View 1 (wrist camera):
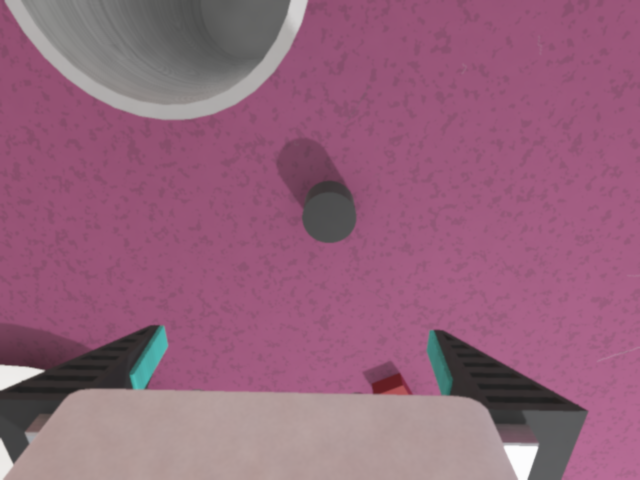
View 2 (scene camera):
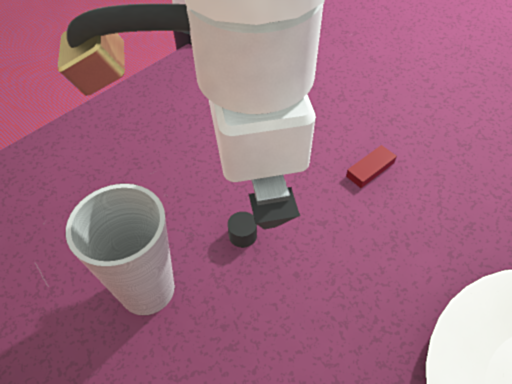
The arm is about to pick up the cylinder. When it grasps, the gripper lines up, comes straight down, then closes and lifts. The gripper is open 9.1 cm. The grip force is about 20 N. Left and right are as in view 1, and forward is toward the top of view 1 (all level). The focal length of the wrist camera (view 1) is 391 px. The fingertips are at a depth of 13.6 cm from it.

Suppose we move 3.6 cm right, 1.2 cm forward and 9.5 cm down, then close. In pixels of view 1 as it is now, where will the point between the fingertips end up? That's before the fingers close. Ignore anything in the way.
(373, 211)

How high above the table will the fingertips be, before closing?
0.9 cm

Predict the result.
It's held firmly, and lifts cleanly.

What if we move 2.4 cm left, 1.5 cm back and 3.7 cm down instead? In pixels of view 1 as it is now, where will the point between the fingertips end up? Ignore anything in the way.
(250, 312)

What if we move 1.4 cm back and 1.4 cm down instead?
(299, 344)

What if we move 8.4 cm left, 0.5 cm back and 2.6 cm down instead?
(101, 303)

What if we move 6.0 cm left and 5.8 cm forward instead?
(83, 175)
